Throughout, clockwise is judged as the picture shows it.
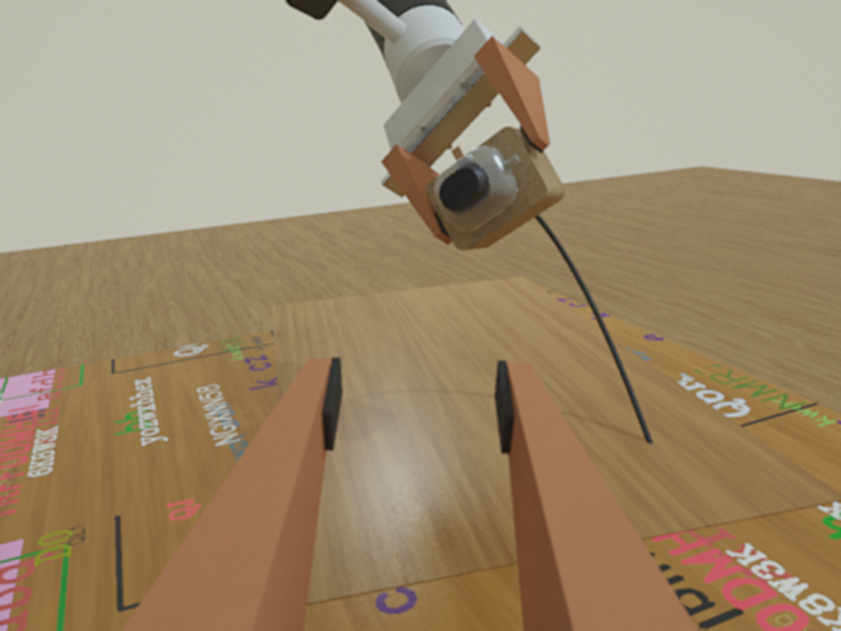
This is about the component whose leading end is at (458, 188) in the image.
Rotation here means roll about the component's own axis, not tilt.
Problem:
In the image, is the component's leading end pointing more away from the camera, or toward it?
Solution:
Toward
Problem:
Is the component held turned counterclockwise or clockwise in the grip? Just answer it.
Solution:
Clockwise
